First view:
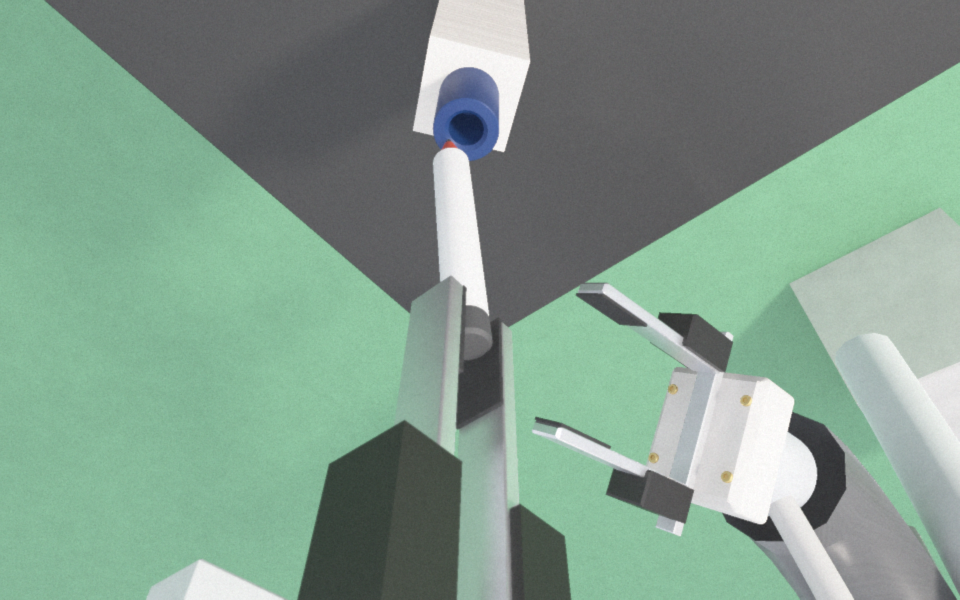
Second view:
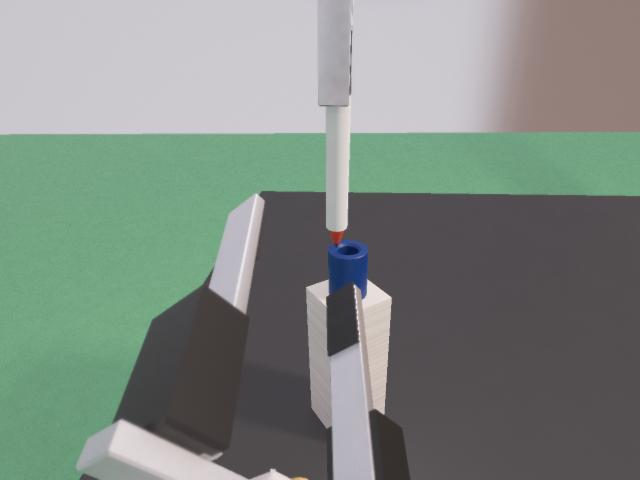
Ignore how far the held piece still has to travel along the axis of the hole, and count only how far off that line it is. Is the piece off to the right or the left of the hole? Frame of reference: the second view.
It's off to the left.
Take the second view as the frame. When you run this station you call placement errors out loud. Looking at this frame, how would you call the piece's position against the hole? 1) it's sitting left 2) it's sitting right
1
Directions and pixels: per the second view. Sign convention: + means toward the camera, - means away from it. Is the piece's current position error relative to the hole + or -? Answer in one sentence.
The error is -.
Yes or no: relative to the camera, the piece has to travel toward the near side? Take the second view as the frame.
Yes
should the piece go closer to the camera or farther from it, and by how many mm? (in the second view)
closer to the camera, 1.7 mm
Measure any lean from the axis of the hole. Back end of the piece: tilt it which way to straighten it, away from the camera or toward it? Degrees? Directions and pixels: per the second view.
Away from the camera, 8°
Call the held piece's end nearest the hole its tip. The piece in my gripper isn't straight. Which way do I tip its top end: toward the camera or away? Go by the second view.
Away from the camera.
